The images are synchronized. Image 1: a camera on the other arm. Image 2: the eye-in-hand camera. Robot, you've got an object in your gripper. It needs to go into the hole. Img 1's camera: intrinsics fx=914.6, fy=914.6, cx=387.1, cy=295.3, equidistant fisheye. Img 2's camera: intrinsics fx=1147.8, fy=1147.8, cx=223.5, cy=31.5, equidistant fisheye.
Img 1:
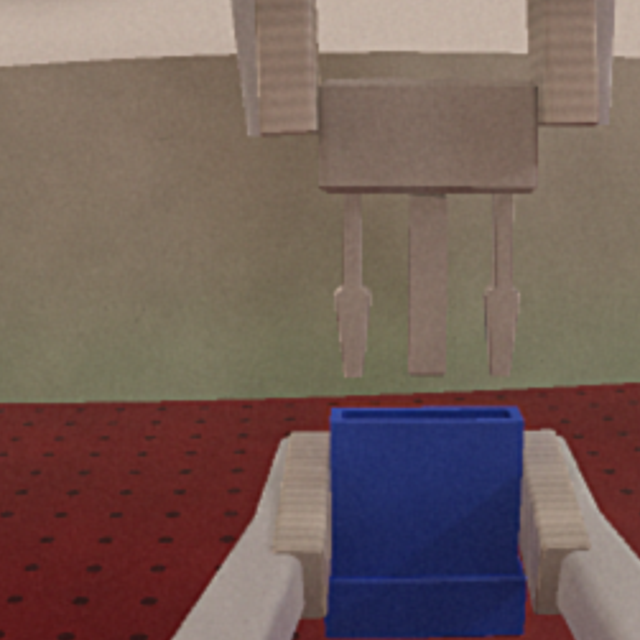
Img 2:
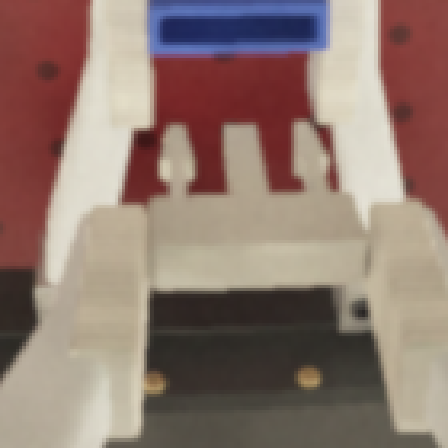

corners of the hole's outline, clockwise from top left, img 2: (158, 16), (320, 13), (319, 42), (158, 45)
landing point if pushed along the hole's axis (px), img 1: (426, 442)
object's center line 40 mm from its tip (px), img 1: (428, 92)
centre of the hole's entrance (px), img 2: (239, 29)
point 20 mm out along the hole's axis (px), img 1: (427, 292)
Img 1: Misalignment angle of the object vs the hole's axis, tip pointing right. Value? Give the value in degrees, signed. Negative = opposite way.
0
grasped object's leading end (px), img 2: (239, 134)
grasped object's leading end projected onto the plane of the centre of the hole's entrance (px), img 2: (234, 108)
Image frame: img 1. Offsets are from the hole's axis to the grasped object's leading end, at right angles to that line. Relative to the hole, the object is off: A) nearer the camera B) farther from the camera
A
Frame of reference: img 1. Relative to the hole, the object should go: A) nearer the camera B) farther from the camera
B
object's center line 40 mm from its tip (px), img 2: (259, 262)
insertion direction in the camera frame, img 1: [0.00, 0.99, 0.16]
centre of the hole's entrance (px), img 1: (426, 414)
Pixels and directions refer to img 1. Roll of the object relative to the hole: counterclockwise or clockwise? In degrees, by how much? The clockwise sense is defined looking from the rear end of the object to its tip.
0°
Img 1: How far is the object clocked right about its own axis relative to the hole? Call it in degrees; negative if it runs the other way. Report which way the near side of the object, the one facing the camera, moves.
0
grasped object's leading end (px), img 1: (426, 373)
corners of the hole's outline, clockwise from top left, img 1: (342, 410), (508, 409), (512, 418), (340, 419)
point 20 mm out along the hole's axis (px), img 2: (248, 75)
